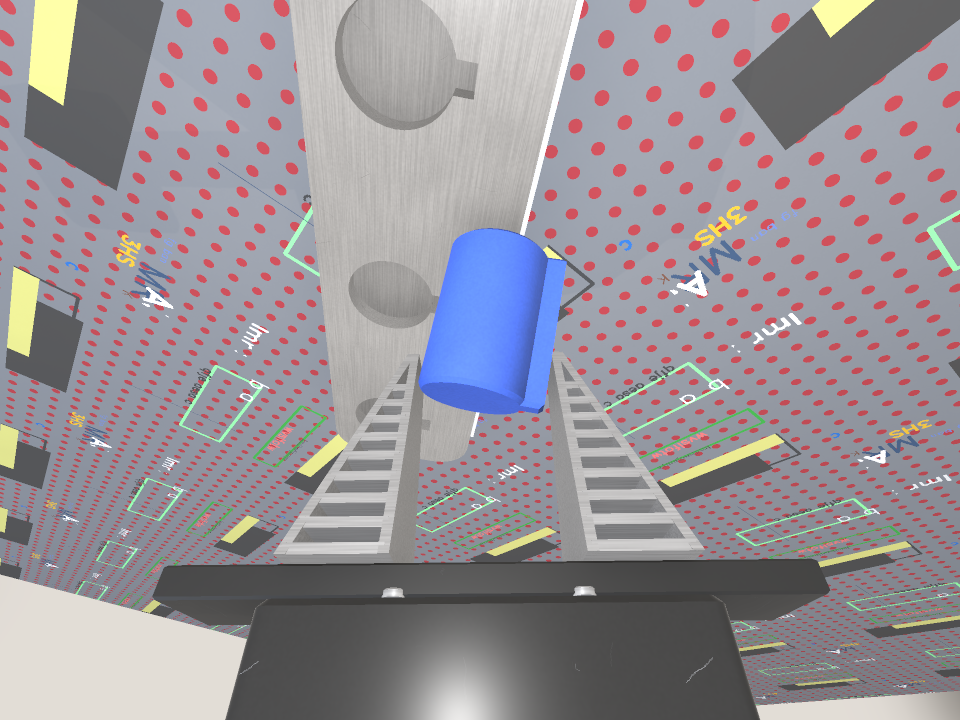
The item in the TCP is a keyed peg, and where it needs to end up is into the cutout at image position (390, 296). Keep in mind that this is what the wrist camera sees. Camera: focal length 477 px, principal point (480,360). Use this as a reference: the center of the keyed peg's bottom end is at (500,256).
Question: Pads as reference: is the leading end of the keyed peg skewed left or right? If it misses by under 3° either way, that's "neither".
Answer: right
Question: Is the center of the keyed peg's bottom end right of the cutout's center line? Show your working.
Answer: Leading end at (500,256), cutout at (390,296)
Gap along the axis ≈ 8.0 mm
Pushed straight in, it lands at (502,241)
Its miss has a component of 94.7 px right
Scale that way ≈ 3.07 px/mm
Offset = 94.7 / 3.07 = 30.8 mm
Answer: yes
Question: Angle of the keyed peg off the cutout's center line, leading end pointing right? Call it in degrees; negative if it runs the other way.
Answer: 0
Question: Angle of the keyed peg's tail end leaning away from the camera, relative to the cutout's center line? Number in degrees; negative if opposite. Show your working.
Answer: Leading end at (500,256)
30 mm back along its center line: (481,349)
If it were straight, that would be at (493,322)
The difference has a component of 35.8 px away from the camera
At about 2.81 px/mm, that's 35.8 / 2.81 = 12.7 mm
Its tail end leans asin(12.7 / 30) = 25° that way, so its leading end points toward the camera
Answer: 25
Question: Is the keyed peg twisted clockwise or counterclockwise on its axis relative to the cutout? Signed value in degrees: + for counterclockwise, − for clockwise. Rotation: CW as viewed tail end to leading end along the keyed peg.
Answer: 9
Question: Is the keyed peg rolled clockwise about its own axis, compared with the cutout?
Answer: no
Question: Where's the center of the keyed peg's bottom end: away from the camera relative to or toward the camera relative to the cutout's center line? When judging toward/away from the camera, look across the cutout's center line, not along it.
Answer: toward
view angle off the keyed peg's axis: 58°
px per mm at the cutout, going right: 2.9
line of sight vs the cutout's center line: 41°
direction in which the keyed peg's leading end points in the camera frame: [0.19, -0.92, 0.33]
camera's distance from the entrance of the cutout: 17.1 cm
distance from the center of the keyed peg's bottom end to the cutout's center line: 45.1 mm
